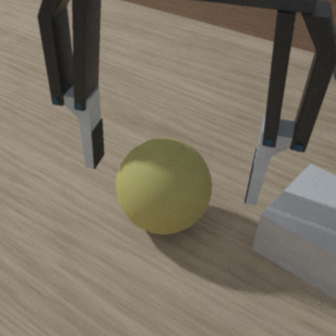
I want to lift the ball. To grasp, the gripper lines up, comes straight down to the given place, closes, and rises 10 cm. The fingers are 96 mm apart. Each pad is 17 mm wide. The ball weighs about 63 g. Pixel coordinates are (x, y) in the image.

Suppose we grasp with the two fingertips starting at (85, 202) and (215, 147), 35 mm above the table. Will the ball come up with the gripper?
Yes.
